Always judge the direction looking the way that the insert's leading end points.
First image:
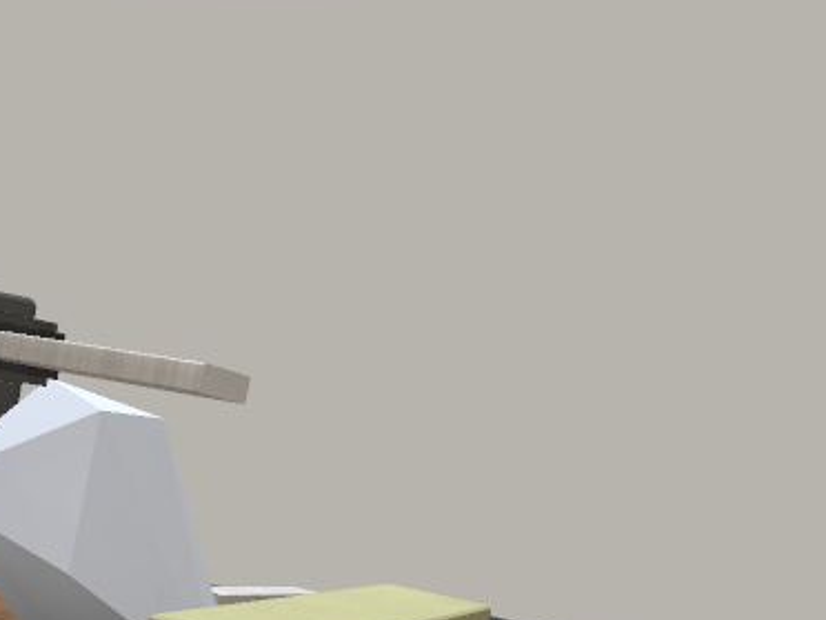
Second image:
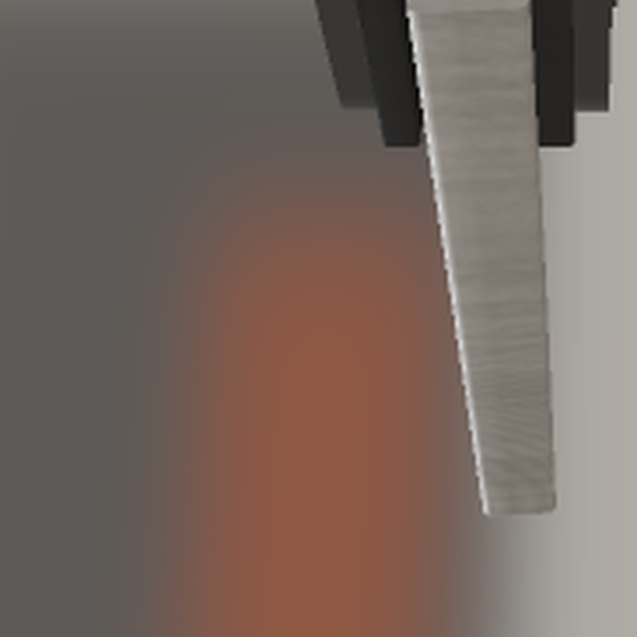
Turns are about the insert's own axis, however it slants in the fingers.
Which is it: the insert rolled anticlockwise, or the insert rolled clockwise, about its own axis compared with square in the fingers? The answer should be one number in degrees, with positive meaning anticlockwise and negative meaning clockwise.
+3
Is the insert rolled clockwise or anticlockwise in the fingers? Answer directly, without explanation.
Anticlockwise
